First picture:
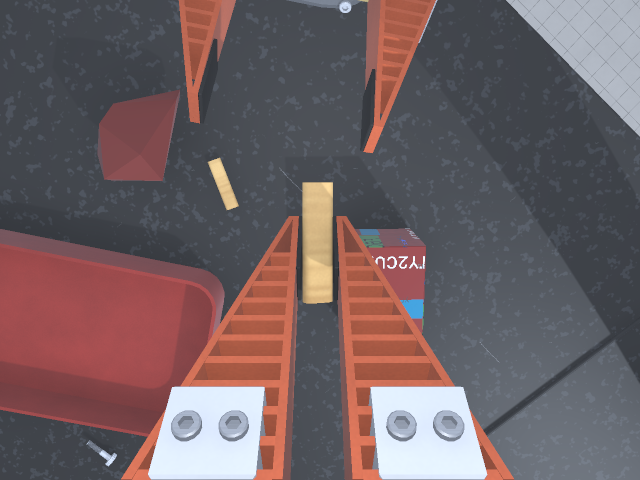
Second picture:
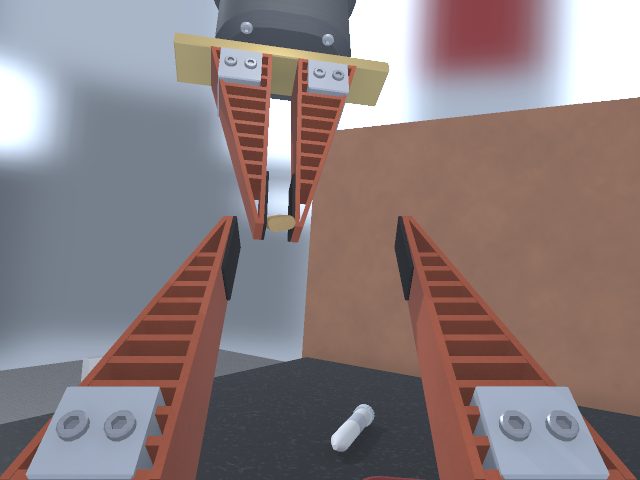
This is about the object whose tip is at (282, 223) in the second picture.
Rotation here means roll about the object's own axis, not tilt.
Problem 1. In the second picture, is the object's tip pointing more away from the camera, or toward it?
Toward

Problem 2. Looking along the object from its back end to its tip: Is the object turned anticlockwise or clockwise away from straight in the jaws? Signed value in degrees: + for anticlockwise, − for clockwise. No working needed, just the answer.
-16

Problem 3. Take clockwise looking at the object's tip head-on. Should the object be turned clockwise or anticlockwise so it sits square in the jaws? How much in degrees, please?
Clockwise, 16°
